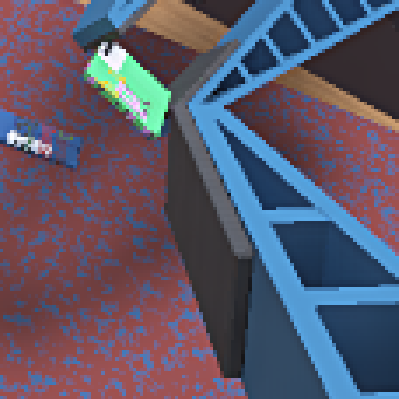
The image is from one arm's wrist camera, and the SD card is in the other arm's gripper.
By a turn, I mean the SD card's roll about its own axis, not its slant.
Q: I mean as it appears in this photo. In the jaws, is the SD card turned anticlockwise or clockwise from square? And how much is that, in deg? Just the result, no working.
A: Anticlockwise, 12°
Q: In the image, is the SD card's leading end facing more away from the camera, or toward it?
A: Toward
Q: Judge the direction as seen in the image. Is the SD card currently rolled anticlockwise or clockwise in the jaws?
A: Anticlockwise
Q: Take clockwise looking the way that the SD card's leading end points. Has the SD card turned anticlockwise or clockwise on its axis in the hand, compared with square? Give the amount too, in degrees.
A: Clockwise, 12°
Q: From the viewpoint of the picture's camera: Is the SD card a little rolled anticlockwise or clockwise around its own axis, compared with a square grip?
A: Anticlockwise
